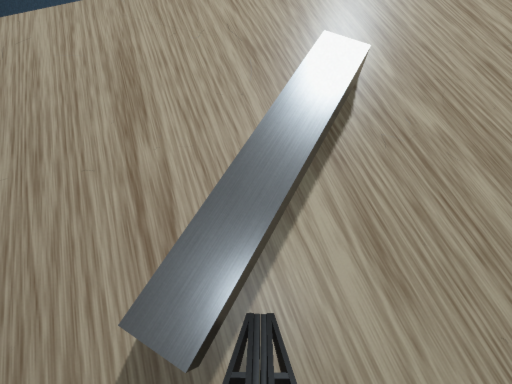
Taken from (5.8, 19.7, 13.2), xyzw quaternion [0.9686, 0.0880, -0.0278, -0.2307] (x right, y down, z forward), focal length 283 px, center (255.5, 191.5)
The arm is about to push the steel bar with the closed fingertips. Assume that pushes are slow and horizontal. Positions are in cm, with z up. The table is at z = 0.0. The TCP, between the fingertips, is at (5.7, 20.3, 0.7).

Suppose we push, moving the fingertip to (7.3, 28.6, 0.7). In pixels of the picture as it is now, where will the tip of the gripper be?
(318, 155)

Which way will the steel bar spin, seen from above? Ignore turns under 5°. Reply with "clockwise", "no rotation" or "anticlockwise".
no rotation
